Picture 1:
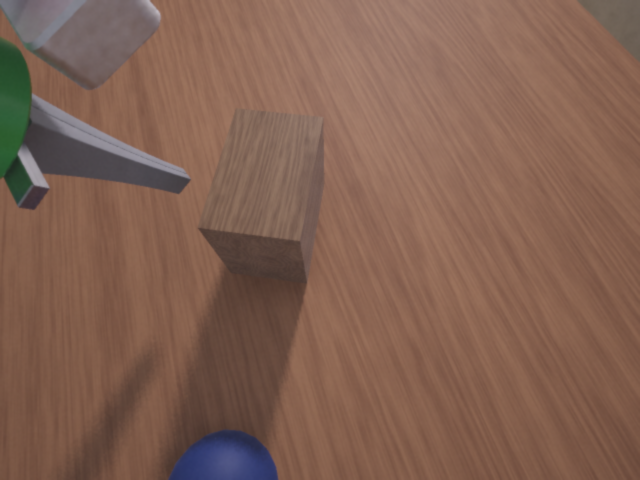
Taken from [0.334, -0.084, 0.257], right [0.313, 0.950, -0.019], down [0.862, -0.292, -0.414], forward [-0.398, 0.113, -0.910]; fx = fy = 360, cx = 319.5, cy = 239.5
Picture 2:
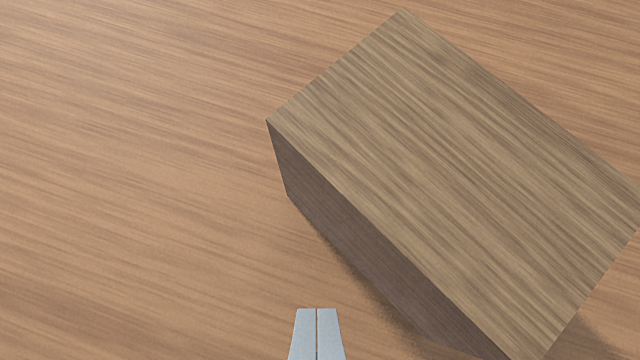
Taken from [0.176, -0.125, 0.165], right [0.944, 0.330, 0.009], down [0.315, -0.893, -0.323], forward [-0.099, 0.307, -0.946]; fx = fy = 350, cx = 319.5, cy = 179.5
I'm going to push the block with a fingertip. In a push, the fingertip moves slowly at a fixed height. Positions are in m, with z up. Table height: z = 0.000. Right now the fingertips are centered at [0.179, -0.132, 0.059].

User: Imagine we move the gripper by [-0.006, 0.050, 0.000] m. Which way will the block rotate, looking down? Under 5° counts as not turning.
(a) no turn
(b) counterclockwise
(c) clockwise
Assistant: c

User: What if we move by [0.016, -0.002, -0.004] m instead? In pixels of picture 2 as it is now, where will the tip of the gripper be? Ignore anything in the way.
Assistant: [369, 356]

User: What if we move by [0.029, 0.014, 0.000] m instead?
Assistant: [430, 315]
